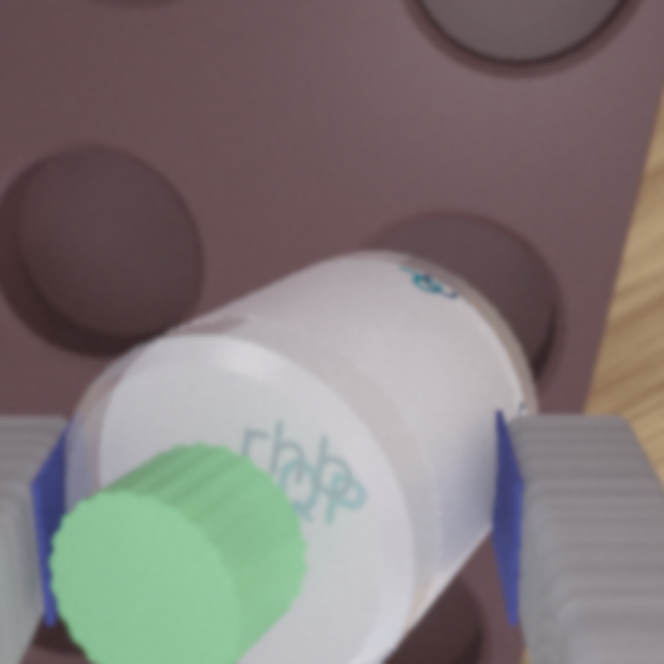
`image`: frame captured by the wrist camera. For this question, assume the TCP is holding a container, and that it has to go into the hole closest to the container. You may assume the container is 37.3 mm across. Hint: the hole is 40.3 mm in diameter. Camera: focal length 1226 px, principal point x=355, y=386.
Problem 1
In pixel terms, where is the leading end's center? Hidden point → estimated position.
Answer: x=392, y=400

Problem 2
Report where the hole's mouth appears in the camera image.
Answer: x=445, y=328

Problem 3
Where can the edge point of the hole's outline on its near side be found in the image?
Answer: x=467, y=222

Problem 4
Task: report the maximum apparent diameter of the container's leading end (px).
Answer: 275

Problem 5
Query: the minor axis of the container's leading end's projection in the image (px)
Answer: 240

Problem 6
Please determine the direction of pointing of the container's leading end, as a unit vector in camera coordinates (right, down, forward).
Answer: [0.41, -0.29, 0.86]

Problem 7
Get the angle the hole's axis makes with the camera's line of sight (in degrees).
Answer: 17

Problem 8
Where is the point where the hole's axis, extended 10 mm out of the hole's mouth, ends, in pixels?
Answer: x=443, y=344

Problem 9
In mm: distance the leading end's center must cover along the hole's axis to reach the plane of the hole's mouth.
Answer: 78.4 mm

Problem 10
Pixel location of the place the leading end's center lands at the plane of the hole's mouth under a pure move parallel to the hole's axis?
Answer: x=429, y=253

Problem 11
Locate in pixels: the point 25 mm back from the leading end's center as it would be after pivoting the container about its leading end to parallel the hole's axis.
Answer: x=371, y=484

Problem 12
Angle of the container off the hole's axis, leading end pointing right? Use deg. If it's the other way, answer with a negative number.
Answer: 18

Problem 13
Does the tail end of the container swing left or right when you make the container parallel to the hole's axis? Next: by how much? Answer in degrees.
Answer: 18° right

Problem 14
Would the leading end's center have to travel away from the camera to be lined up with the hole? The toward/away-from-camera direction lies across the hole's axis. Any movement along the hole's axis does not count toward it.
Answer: yes

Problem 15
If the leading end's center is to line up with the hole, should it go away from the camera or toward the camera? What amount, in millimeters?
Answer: 13.3 mm away

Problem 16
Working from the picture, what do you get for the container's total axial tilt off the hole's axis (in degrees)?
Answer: 18
